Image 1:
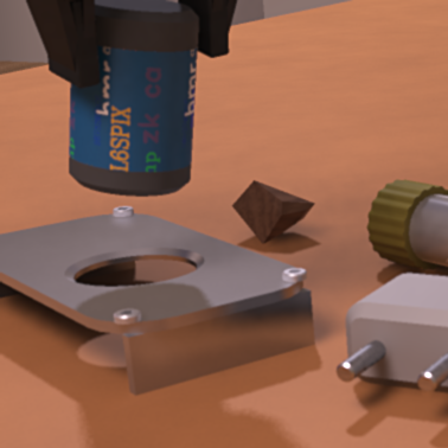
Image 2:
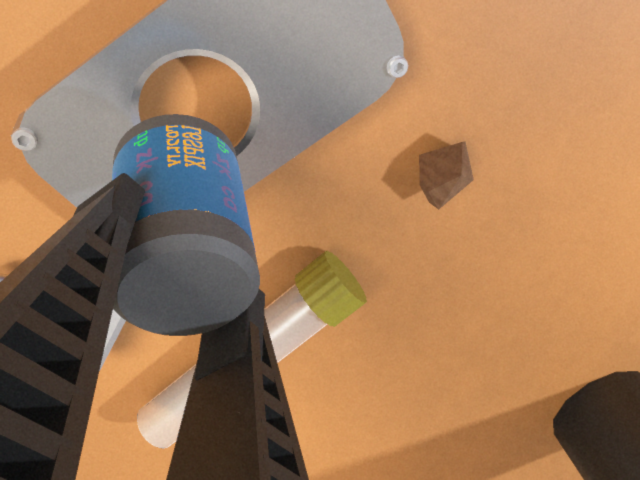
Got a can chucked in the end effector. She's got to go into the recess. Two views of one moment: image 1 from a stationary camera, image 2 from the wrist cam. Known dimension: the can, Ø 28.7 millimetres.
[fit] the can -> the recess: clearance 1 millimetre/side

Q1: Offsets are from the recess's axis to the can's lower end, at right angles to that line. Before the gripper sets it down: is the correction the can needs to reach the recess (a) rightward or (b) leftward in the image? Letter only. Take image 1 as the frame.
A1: b
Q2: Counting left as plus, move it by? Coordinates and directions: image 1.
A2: 1.2 mm
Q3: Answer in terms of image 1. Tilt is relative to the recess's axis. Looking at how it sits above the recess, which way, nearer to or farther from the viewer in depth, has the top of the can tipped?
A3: Toward the viewer
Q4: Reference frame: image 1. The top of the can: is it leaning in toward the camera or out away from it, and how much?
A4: In toward the camera, 3 degrees
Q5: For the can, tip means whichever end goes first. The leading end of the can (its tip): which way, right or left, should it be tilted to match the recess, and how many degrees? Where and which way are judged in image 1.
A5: Right, 9°
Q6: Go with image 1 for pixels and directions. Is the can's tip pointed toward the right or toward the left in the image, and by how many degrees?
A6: Toward the left, 9°
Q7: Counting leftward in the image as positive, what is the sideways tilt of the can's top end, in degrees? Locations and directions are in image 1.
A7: -9°
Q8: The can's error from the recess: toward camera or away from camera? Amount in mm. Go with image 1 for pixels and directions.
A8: Toward camera, 7.1 mm.
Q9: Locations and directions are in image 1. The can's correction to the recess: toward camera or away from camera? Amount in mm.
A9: Away from camera, 7.1 mm.
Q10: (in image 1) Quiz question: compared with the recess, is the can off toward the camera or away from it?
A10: Toward it
